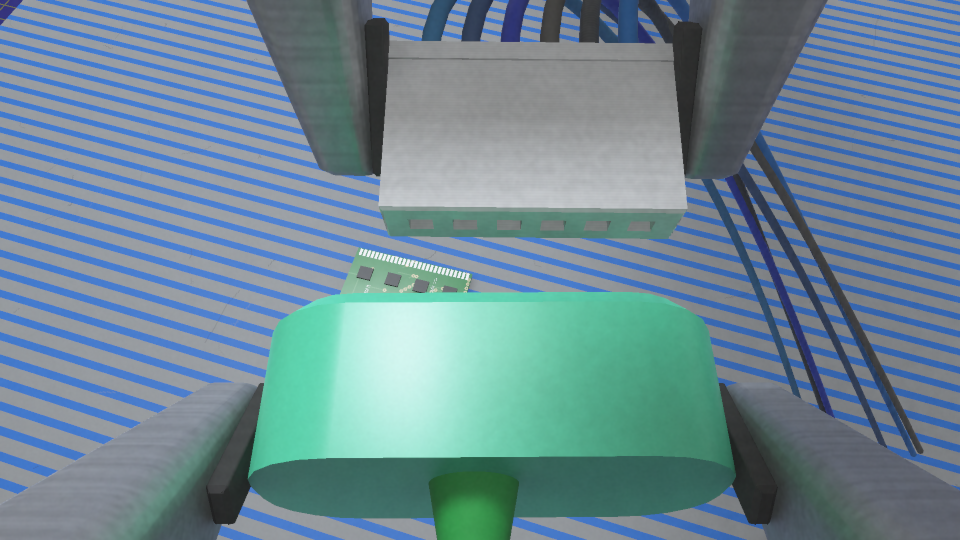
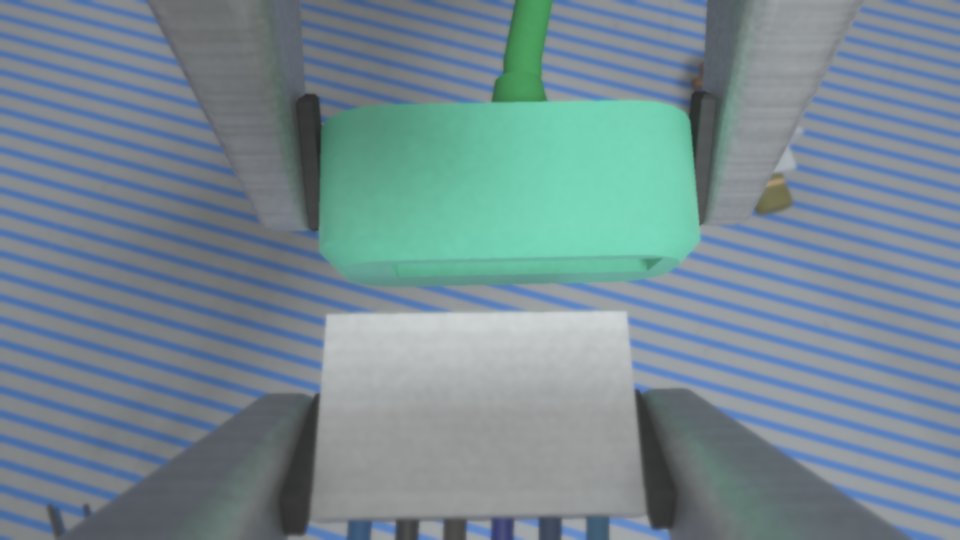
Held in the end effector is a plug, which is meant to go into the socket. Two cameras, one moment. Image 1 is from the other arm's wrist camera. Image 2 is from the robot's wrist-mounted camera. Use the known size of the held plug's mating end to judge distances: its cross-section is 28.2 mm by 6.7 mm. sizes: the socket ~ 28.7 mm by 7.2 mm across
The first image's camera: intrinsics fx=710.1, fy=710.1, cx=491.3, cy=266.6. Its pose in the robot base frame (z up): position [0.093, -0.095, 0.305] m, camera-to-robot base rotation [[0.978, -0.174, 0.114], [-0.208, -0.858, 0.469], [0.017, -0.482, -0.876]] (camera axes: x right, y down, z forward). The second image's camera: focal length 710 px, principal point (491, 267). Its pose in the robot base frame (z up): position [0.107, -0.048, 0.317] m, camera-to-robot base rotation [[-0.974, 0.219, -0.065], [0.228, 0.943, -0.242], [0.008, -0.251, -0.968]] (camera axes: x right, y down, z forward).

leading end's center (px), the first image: (531, 225)
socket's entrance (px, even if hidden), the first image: (474, 320)
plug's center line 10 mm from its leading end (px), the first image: (529, 133)
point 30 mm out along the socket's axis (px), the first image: (475, 100)
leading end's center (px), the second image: (477, 321)
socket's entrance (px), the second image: (525, 267)
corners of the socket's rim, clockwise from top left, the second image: (390, 264), (663, 258), (647, 271), (398, 277)
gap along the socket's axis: 7 mm
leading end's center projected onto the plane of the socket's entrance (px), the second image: (475, 255)
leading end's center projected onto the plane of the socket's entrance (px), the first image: (533, 285)
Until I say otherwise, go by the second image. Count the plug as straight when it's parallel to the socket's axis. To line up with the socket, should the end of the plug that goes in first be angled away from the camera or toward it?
toward
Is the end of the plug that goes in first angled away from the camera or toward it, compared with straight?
away
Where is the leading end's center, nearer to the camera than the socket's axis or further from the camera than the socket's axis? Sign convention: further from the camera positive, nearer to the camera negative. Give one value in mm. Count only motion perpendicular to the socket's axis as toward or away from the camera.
-7
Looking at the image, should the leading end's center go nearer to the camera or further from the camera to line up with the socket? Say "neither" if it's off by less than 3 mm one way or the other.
further
